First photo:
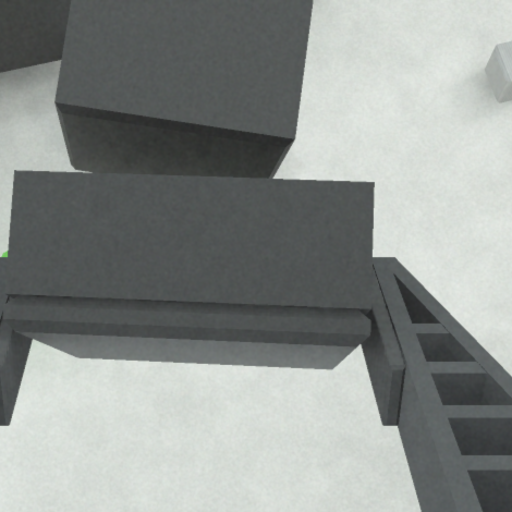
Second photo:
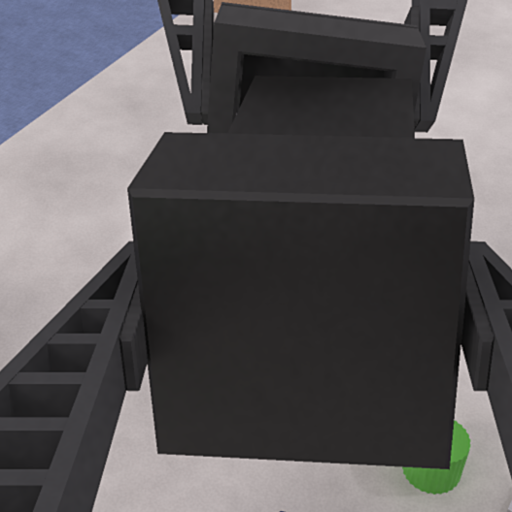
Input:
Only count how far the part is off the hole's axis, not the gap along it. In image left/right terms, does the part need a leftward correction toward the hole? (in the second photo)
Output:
Yes
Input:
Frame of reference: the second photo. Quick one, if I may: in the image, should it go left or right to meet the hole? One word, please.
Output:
left
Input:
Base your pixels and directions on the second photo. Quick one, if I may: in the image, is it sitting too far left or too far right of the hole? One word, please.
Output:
right
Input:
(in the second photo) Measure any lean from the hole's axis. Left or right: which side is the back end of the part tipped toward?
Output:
Left
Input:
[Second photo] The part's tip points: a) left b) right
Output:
b
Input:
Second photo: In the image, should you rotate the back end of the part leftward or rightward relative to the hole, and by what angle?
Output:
Rightward, 5°
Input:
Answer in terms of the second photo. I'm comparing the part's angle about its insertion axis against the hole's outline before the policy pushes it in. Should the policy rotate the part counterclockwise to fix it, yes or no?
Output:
No.
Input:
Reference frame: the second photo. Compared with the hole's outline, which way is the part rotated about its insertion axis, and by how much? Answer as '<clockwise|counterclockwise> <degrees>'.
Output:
counterclockwise 7
